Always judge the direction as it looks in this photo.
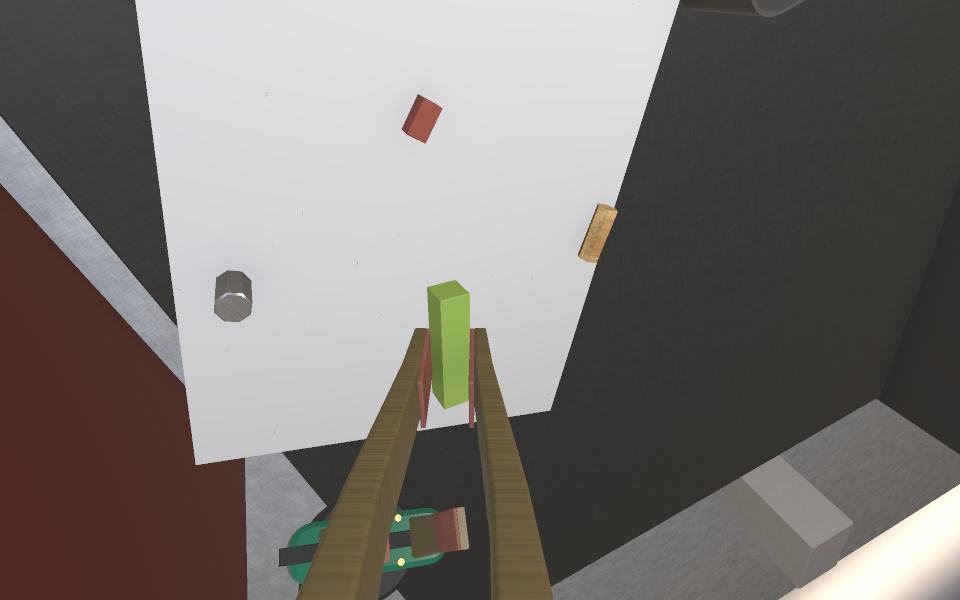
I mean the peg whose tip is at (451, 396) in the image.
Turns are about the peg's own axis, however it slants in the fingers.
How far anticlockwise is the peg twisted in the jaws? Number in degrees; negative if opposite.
28.7
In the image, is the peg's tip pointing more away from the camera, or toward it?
Away
